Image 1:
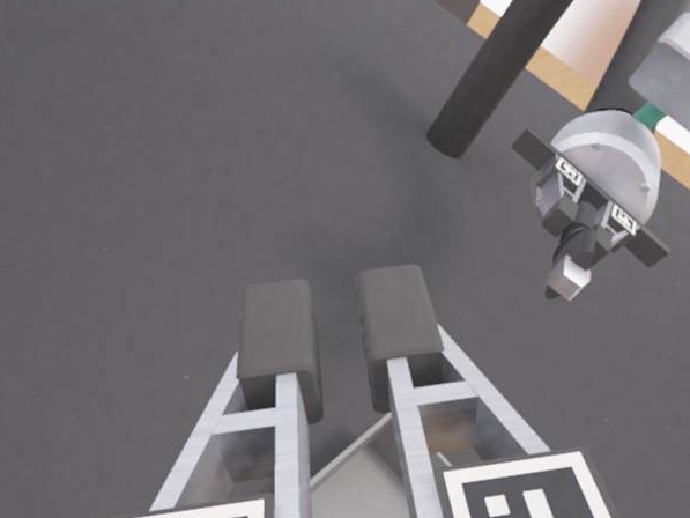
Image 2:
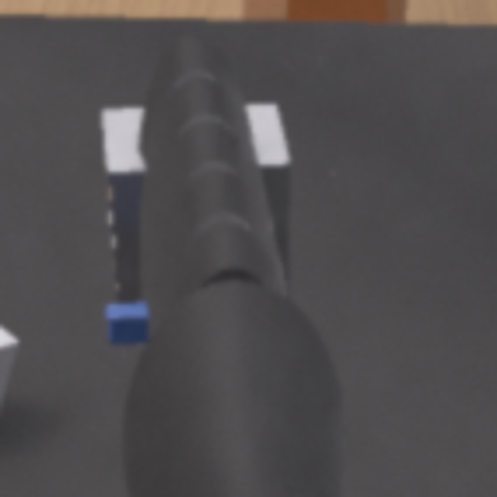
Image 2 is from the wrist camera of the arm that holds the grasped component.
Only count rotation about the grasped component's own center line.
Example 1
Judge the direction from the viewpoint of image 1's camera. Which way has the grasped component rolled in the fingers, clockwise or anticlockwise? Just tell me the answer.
Anticlockwise
